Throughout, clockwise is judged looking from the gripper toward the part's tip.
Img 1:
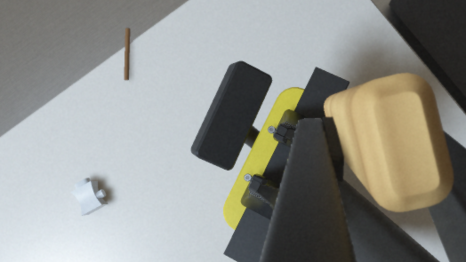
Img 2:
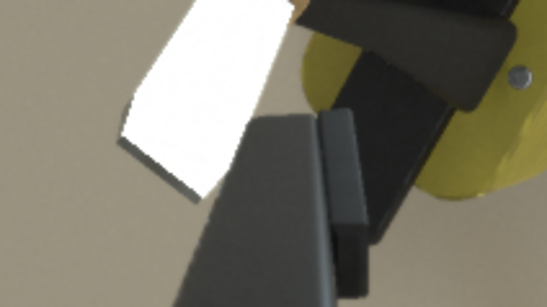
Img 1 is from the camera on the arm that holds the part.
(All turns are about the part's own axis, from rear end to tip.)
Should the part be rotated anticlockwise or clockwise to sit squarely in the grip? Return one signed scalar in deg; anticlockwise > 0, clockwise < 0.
-11.9
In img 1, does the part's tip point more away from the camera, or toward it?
Away
